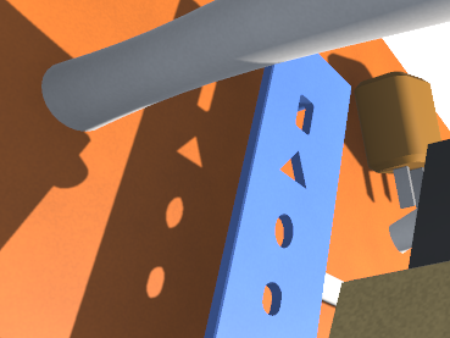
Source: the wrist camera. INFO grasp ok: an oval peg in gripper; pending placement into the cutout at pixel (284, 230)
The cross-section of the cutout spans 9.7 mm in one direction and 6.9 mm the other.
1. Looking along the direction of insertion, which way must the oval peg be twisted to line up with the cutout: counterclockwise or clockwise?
counterclockwise
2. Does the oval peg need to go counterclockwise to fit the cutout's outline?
Yes
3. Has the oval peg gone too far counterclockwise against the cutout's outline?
No
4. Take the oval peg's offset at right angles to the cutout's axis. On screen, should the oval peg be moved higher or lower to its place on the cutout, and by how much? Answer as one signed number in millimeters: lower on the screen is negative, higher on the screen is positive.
+8.3 mm
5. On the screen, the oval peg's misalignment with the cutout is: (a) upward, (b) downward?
(b) downward
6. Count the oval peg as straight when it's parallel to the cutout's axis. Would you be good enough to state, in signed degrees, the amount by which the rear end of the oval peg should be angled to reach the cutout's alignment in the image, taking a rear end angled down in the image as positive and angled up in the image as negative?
+19°
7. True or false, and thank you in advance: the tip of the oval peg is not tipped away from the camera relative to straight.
True
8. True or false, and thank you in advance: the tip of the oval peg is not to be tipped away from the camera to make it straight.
False
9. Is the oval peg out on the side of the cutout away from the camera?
No
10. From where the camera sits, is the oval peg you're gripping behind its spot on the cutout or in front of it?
In front
